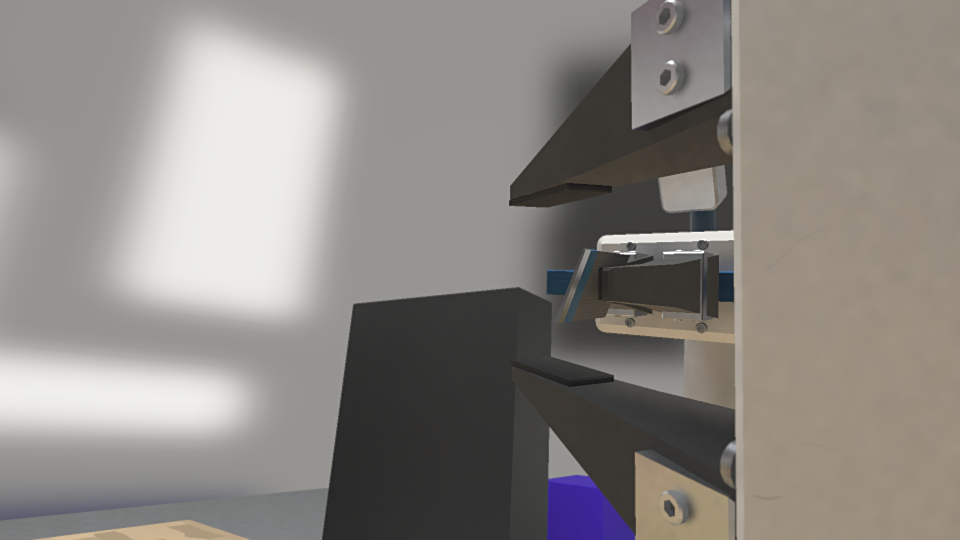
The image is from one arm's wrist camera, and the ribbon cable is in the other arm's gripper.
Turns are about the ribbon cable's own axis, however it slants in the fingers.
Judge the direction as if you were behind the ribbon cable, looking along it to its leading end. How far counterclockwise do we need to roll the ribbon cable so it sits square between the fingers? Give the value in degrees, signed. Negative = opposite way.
-22

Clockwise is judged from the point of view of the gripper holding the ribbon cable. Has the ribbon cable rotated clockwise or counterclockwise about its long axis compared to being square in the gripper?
counterclockwise

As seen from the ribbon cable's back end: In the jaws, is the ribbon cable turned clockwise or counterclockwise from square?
counterclockwise
